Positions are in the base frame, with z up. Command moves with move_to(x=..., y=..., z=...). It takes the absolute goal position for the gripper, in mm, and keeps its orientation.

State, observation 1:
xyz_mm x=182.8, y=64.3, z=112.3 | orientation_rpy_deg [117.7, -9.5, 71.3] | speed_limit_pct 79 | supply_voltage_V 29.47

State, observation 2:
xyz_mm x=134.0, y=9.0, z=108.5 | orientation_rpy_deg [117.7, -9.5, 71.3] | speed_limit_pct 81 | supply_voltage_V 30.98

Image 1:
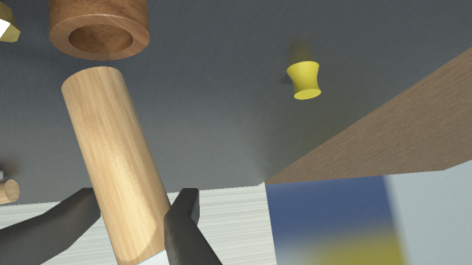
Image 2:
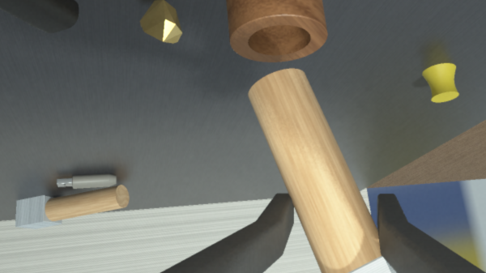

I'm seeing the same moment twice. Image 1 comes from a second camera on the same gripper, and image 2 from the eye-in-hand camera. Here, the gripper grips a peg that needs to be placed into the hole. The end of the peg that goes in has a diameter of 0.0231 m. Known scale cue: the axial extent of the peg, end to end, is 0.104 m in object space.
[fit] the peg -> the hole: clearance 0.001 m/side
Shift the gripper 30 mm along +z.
move_to(x=134.0, y=9.0, z=138.5)
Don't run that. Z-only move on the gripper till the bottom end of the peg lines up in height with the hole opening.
move_to(x=134.0, y=9.0, z=87.0)
